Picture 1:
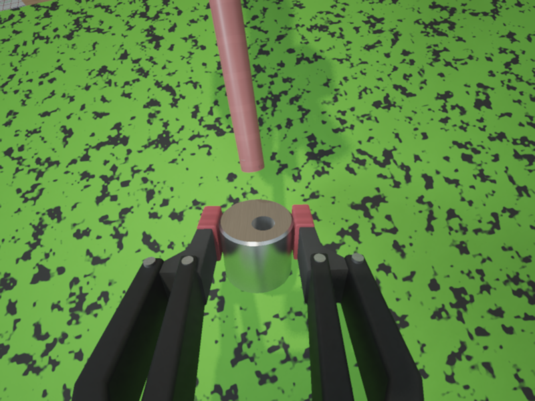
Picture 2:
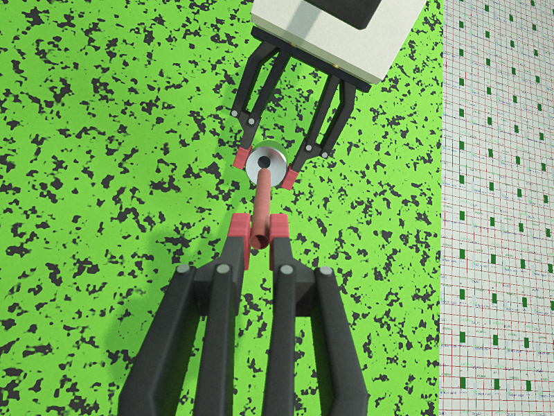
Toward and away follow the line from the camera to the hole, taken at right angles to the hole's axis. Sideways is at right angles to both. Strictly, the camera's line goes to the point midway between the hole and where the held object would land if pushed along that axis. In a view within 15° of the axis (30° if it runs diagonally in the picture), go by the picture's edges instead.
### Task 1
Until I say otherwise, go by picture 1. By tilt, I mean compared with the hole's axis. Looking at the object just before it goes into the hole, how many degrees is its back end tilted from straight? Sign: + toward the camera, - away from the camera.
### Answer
-5.8°
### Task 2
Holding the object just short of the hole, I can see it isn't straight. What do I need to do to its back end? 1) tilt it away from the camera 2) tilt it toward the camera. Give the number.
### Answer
2
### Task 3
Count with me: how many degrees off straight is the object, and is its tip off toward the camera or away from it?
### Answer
5.8 degrees, toward the camera.
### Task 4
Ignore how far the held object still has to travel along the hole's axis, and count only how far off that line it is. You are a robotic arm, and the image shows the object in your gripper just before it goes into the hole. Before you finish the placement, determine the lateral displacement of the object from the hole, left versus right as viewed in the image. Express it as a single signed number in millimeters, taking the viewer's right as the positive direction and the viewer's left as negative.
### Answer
-3.8 mm
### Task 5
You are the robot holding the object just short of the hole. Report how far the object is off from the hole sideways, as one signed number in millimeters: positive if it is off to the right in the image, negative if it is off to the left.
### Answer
-3.8 mm
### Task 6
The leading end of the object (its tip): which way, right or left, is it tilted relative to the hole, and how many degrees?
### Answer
Right, 6.4°
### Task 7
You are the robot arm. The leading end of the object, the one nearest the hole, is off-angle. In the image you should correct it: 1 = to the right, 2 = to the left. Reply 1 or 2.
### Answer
2
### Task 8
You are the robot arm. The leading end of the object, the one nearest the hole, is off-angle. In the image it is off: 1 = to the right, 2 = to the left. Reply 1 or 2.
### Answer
1
